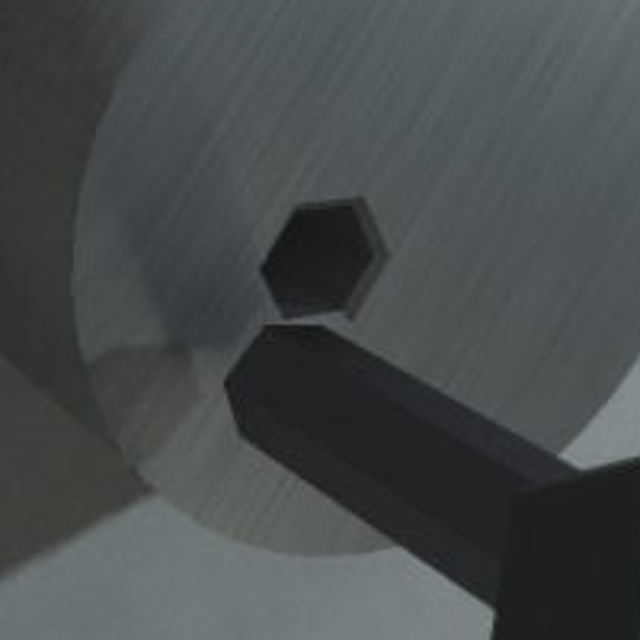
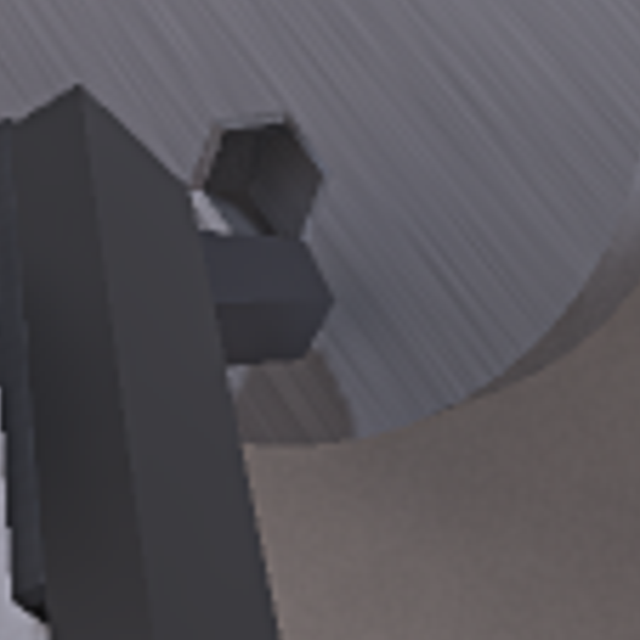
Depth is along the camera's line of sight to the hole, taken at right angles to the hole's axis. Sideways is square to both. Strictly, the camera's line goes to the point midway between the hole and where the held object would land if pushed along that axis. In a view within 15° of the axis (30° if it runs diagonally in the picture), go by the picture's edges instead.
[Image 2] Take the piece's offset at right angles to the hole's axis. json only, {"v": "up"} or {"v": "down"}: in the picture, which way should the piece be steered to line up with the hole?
{"v": "up"}
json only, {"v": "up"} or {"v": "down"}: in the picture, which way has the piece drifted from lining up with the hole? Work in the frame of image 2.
{"v": "down"}
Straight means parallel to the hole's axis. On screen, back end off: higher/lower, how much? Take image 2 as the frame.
Higher, 2.1°
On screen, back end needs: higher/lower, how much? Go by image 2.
Lower, 2.1°
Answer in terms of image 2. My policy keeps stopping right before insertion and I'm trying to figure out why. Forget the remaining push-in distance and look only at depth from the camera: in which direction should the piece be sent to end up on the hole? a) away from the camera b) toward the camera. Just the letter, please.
a
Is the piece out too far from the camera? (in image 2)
No
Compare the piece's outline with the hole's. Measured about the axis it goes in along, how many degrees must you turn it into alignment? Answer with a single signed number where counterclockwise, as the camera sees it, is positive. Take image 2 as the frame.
+8.7 degrees
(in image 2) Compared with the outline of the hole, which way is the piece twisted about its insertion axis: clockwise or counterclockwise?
It's twisted clockwise.
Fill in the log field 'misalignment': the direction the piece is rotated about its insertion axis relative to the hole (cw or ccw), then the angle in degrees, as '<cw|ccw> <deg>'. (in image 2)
cw 8.7
